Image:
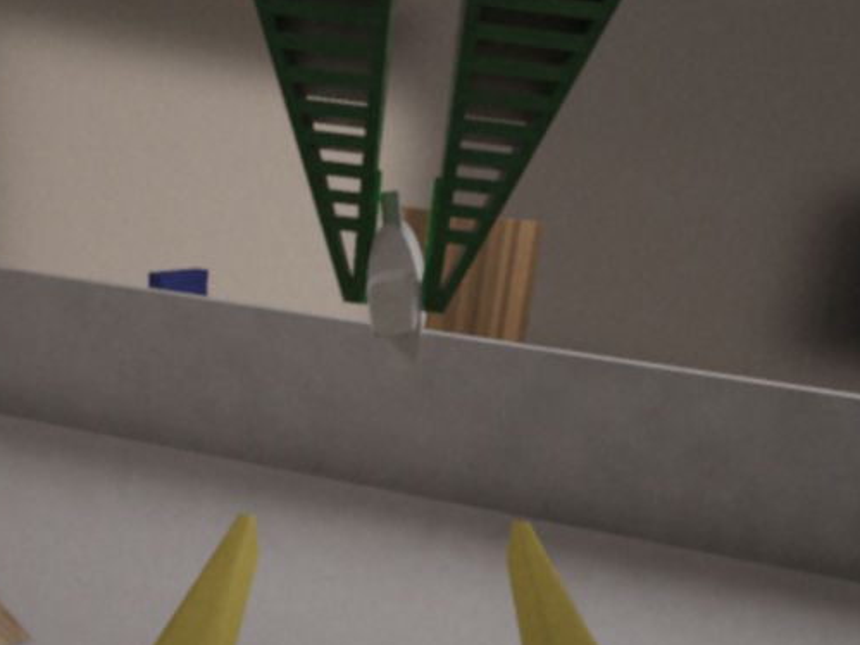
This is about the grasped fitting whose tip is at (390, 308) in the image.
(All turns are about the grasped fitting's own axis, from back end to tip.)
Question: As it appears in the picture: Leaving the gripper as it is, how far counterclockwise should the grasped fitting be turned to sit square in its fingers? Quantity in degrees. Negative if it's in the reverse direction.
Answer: -12
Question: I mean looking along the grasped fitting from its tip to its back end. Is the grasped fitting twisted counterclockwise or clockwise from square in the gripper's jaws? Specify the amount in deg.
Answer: 12 deg counterclockwise
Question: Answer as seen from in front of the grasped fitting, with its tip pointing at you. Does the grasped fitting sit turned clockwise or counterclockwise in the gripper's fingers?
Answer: Counterclockwise
